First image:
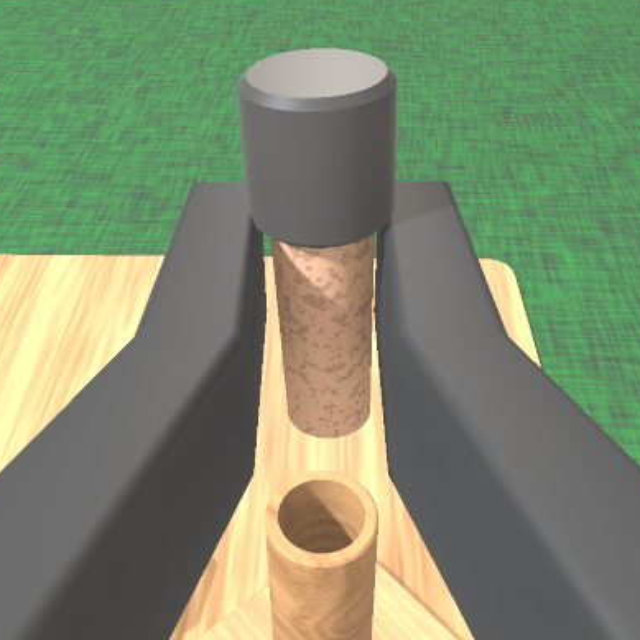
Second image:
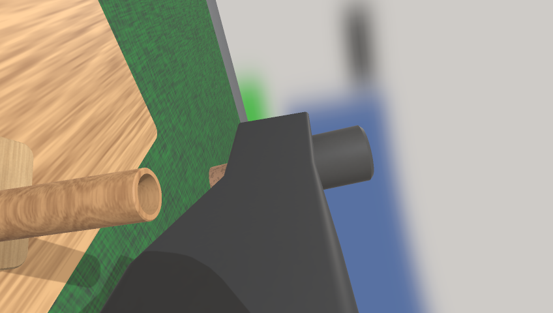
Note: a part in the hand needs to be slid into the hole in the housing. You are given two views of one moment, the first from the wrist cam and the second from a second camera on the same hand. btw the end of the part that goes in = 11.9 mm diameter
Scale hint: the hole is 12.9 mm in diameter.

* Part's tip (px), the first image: [329, 408]
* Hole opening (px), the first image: [321, 514]
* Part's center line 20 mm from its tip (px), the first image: [324, 284]
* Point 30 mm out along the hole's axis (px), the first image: [321, 365]
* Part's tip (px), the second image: [215, 184]
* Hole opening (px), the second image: [149, 194]
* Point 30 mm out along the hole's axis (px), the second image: [242, 180]
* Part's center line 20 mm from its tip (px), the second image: [278, 170]
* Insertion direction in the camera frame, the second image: [-0.98, 0.15, 0.12]
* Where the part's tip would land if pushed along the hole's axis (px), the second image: [151, 193]
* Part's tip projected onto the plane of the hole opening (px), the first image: [328, 507]

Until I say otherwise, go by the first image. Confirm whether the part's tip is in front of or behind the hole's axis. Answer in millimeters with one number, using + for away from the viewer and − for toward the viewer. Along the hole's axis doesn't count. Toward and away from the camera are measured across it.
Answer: +1

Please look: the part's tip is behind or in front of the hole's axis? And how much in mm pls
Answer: 1 mm behind

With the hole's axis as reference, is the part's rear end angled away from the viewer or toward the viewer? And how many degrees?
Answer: 3.7° away

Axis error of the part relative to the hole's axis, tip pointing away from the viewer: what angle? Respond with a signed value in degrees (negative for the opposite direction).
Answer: -3.7

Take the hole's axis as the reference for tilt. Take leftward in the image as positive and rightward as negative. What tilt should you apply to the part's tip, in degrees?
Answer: 1.8°
